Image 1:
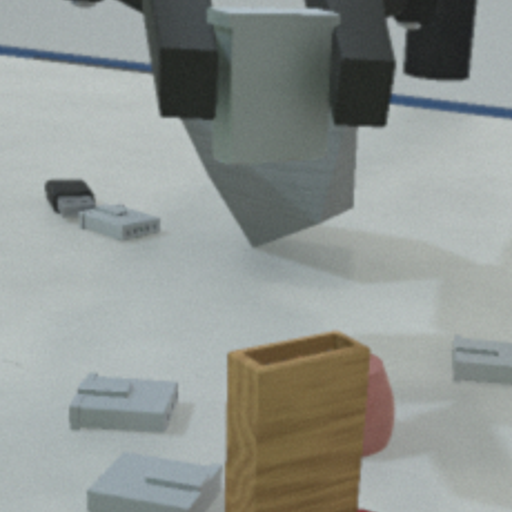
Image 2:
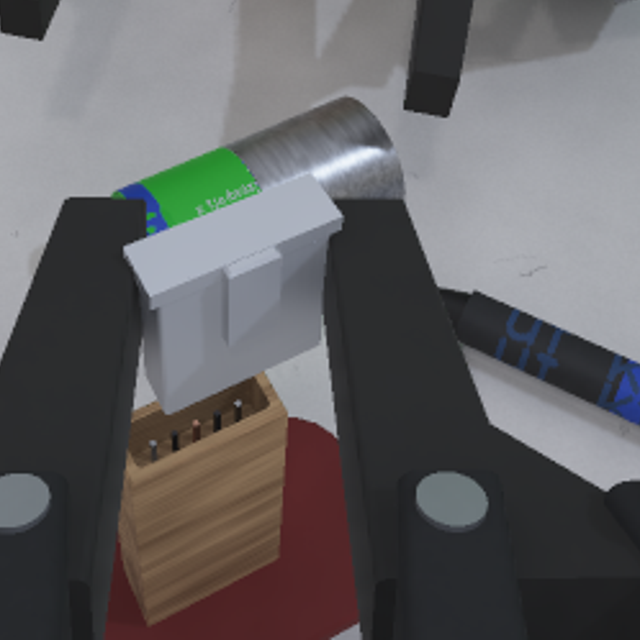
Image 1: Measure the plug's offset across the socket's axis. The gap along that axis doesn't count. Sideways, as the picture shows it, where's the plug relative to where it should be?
Too far left

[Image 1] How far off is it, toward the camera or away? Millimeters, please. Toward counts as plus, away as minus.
-8 mm
